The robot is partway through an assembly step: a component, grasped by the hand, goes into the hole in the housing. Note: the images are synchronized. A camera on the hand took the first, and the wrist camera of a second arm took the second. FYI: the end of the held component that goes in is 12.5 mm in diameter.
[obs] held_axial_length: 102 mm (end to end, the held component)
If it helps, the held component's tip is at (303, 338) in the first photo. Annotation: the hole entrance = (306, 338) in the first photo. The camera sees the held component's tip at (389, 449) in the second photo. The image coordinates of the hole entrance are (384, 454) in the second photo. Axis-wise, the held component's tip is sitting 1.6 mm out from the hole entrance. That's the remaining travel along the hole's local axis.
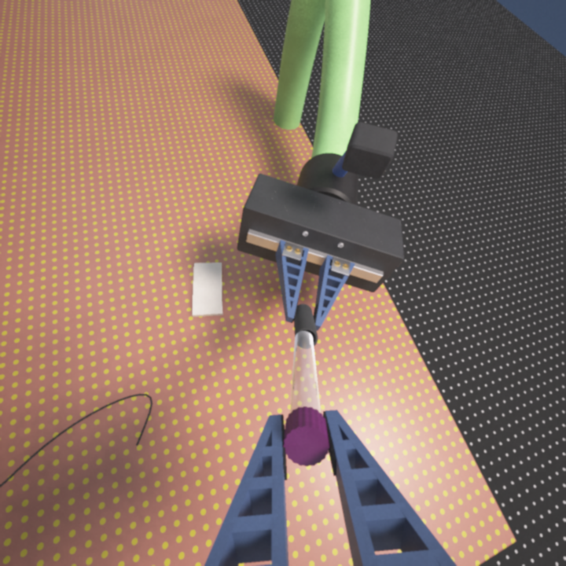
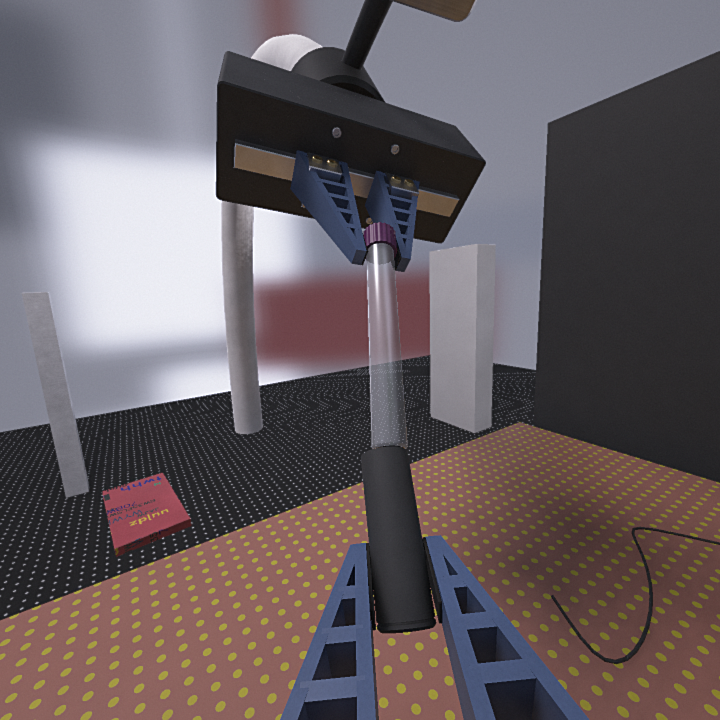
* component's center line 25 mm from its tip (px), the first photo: (304, 353)
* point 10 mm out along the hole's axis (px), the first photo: (307, 345)
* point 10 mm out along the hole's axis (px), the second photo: (380, 427)
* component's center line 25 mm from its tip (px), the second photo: (386, 383)
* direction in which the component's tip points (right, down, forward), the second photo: [0.01, 0.89, -0.46]
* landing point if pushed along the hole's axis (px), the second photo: (390, 454)
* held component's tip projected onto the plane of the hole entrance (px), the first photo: (303, 337)

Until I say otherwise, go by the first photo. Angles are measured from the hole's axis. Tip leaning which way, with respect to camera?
Away from the camera.

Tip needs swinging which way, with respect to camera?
Toward the camera.

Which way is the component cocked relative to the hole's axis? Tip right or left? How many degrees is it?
2° right

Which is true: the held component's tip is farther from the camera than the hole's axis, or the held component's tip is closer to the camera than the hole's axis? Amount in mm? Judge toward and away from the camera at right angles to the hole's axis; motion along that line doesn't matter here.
1 mm closer
